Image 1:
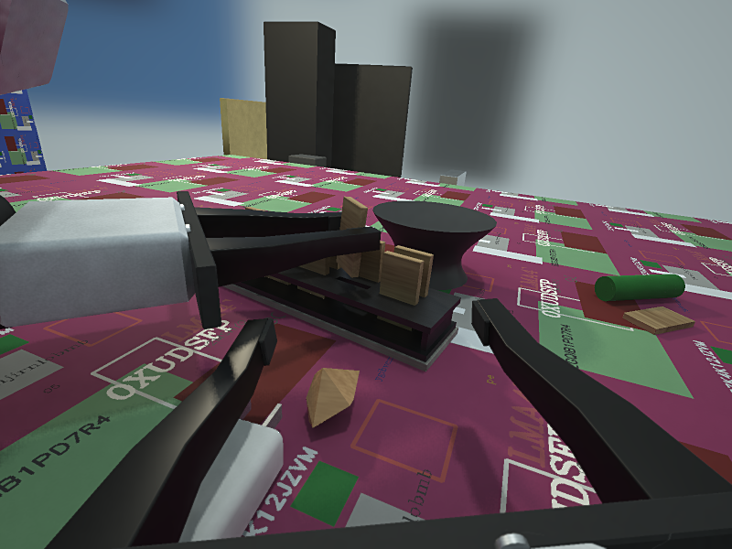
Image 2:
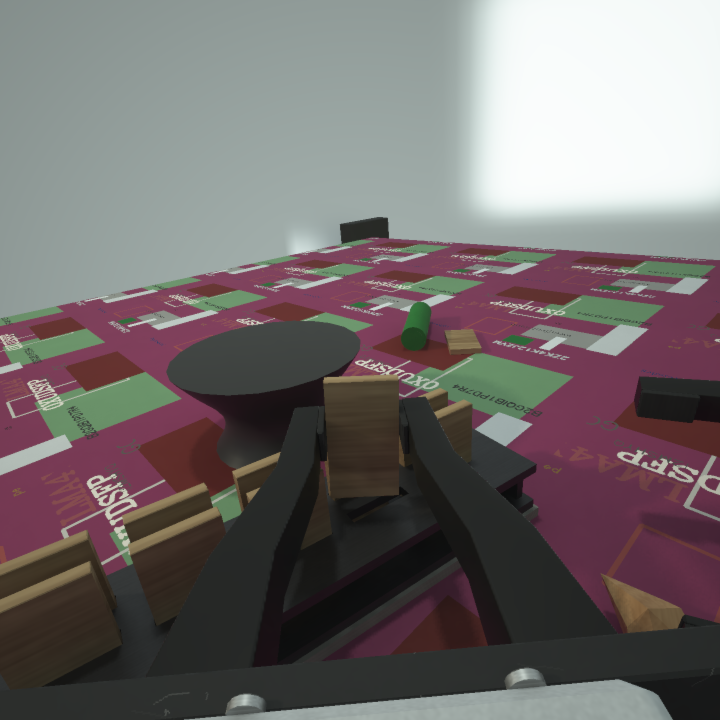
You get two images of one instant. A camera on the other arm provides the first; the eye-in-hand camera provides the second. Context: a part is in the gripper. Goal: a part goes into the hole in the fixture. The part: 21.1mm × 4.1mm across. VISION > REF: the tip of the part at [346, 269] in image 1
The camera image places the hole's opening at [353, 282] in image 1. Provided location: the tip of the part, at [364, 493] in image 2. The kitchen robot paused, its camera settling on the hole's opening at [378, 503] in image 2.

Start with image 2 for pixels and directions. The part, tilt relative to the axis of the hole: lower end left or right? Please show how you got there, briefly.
Lower end at [364, 493]
30 mm back along its center line: [361, 406]
If it were straight, that would be at [356, 408]
The difference has a component of 5.4 px right
At about 3.48 px/mm, that's 5.4 / 3.48 = 1.6 mm
Its tail end leans asin(1.6 / 30) = 3° that way, so its lower end points left
Answer: left
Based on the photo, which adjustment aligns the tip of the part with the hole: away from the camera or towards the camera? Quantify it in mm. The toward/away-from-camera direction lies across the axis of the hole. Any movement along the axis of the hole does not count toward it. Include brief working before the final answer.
Image 2: lower end at [364, 493], hole at [378, 503]
Image 1: lower end at [346, 269], hole at [353, 282]
Let g be the gap along the axis, d the offset away from image 2's camera, and s the offset to the right in image 2
s ≈ -4.0 mm
In image 2 it looks 3.4 mm out along the axis: 0.76 g + 0.65 d + 0.01 s = 3.4
In image 1 it looks -4.1 mm across the axis (right is positive): 0.9 d + 0.44 s = -4.1
Solving: g = 6.8 mm, d = -2.6 mm
Answer: away, 2.6 mm
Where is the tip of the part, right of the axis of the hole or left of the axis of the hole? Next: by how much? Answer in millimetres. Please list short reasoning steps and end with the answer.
Lower end at [364, 493], hole at [378, 503]
Gap along the axis ≈ 6.8 mm
Pushed straight in, it lands at [366, 510]
Its miss has a component of 12.5 px left
Scale that way ≈ 3.12 px/mm
Offset = 12.5 / 3.12 = 4.0 mm
Answer: left, 4.0 mm
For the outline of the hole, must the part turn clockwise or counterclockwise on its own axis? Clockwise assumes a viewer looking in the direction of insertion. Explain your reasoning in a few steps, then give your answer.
Across its lower end, its midline runs from [330, 494] to [398, 491]
Matched to the hole, that would run from [335, 505] to [392, 481]
So it's rolled about 30° clockwise
Answer: counterclockwise
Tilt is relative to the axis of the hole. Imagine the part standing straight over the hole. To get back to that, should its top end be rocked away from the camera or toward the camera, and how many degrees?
Toward the camera, 3 degrees.
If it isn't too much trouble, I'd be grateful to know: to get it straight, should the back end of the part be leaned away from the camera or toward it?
Toward
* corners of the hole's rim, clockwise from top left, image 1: [335, 278], [340, 276], [371, 286], [367, 289]
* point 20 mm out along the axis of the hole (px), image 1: [355, 249]
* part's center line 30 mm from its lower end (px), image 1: [353, 217]
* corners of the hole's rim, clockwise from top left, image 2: [346, 514], [400, 486], [409, 493], [353, 522]
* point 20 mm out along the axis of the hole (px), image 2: [374, 451]
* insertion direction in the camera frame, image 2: [0.08, 0.92, 0.39]
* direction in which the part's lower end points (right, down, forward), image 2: [0.03, 0.94, 0.34]
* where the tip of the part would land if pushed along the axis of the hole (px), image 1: [346, 280]
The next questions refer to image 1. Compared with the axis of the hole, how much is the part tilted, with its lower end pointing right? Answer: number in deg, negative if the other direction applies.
-4
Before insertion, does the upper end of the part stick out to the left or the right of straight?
right
